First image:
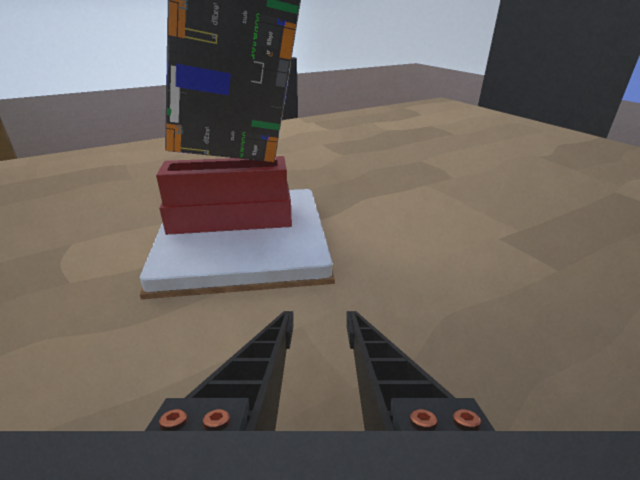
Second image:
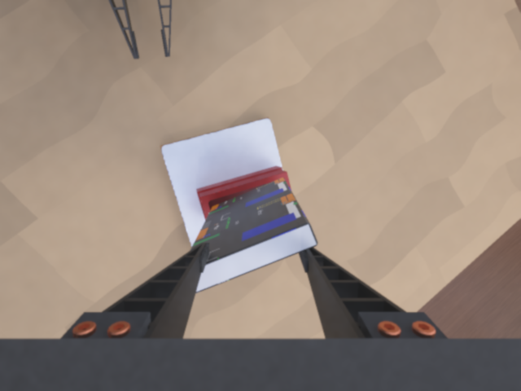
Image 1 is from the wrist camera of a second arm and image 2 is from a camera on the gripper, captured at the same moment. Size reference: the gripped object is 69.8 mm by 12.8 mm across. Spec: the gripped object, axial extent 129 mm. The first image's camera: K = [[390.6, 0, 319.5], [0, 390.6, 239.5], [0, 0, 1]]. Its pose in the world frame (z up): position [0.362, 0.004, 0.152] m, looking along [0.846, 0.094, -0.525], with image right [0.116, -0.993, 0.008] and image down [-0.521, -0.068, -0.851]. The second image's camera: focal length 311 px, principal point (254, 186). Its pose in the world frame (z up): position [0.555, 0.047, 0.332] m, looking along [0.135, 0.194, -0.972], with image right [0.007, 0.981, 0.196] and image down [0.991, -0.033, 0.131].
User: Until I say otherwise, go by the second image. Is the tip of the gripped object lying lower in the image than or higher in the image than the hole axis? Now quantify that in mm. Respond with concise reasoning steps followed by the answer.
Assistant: Tip at (250, 198), hole at (248, 197)
Gap along the axis ≈ 7.8 mm
Pushed straight in, it lands at (248, 197)
Its miss has a component of 0.4 px up in the image
Scale that way ≈ 1.08 px/mm
Offset = 0.4 / 1.08 = 0.4 mm
So: Higher, 0.4 mm
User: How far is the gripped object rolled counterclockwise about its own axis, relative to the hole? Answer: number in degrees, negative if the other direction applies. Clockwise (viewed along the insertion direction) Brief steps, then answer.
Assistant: Across its tip, its midline runs from (214, 213) to (286, 183)
Matched to the hole, that would run from (212, 208) to (288, 188)
So it's rolled about 8° counterclockwise
So: 8
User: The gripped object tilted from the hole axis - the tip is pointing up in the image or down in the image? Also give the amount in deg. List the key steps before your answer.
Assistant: Tip at (250, 198)
50 mm back along its center line: (249, 214)
If it were straight, that would be at (262, 210)
The difference has a component of 3.9 px down in the image
At about 1.34 px/mm, that's 3.9 / 1.34 = 2.9 mm
Its tail end leans asin(2.9 / 50) = 3° that way, so its tip points up in the image
So: Up, 3°
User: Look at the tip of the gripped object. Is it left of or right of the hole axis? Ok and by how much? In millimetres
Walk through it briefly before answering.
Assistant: Tip at (250, 198), hole at (248, 197)
Gap along the axis ≈ 7.8 mm
Pushed straight in, it lands at (248, 197)
Its miss has a component of 0.4 px right
Scale that way ≈ 1.08 px/mm
Offset = 0.4 / 1.08 = 0.4 mm
So: Right, 0.4 mm
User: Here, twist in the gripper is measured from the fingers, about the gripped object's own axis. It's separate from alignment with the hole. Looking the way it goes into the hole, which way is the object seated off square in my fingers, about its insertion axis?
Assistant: Counterclockwise
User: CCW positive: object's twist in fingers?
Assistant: +23°
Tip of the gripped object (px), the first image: (221, 153)
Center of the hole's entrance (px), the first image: (223, 164)
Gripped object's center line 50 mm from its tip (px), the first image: (229, 74)
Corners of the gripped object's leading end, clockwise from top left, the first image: (165, 144), (271, 156), (274, 162), (165, 150)
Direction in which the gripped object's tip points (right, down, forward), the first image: [-0.21, 0.85, 0.48]
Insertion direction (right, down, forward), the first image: [-0.01, 0.85, 0.53]
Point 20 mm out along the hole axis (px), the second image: (252, 201)
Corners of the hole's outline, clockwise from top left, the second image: (207, 201), (283, 178), (286, 194), (212, 217)
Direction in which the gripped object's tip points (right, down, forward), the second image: [0.00, -0.19, 0.98]
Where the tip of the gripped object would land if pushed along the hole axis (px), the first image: (223, 164)
